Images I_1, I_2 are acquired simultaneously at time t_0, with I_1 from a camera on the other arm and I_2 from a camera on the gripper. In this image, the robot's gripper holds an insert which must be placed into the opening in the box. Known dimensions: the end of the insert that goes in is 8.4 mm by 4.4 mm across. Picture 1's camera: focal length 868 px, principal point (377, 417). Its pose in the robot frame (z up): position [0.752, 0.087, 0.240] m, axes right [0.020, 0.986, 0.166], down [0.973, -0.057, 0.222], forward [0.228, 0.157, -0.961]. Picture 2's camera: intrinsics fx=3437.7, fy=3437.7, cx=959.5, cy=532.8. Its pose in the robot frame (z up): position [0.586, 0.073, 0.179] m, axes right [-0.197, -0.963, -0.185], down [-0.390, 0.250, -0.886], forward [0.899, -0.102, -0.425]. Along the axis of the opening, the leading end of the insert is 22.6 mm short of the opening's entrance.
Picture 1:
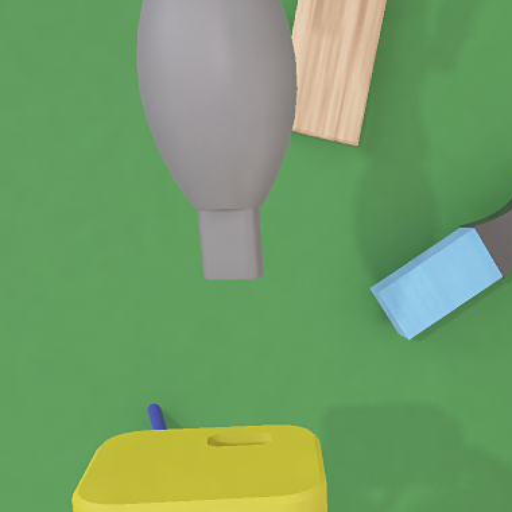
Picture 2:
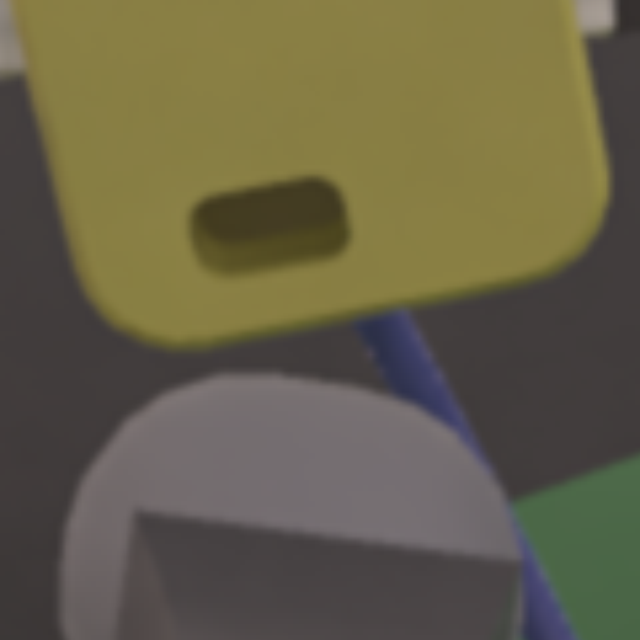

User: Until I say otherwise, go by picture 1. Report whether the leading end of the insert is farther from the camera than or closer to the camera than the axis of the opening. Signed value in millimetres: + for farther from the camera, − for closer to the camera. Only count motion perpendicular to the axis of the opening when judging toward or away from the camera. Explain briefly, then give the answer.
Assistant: Picture 1: tip at (234, 277), opening at (239, 439)
Picture 2: tip at (284, 423), opening at (269, 228)
Let g be the gap along the axis, d the offset away from picture 1's camera, and s the offset to the right in picture 1
s ≈ 0.5 mm
In picture 1 it looks 23.1 mm out along the axis: 0.94 g + 0.33 d = 23.1
In picture 2 it looks 10.3 mm out along the axis: 0.22 g + 0.93 d + 0.29 s = 10.3
Solving: g = 22.6 mm, d = 5.6 mm
Answer: 5.6
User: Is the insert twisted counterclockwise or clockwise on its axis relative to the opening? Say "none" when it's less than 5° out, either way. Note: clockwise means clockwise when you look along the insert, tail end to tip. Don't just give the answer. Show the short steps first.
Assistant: Across its tip, its midline runs from (208, 276) to (260, 277)
Matched to the opening, that would run from (205, 278) to (262, 275)
So it's rolled about 21° clockwise
Answer: Clockwise
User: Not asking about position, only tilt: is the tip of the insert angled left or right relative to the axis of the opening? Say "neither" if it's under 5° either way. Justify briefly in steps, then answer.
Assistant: Tip at (234, 277)
30 mm back along its center line: (215, 49)
If it were straight, that would be at (221, 49)
The difference has a component of 5.2 px left
At about 7.7 px/mm, that's 5.2 / 7.7 = 0.7 mm
Its tail end leans asin(0.7 / 30) = 1° that way, so its tip points right
Answer: neither
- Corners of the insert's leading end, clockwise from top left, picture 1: (202, 279), (214, 274), (265, 275), (254, 280)
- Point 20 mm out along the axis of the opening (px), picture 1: (231, 302)
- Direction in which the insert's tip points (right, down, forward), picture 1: [0.03, 0.95, 0.32]
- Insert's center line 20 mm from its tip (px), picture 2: (291, 537)
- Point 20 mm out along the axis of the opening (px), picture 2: (266, 312)
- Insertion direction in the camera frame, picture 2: [-0.18, -0.31, 0.93]
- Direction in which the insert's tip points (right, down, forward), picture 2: [-0.20, -0.30, 0.93]
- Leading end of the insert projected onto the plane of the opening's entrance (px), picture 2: (286, 318)
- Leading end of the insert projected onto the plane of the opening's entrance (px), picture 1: (242, 426)
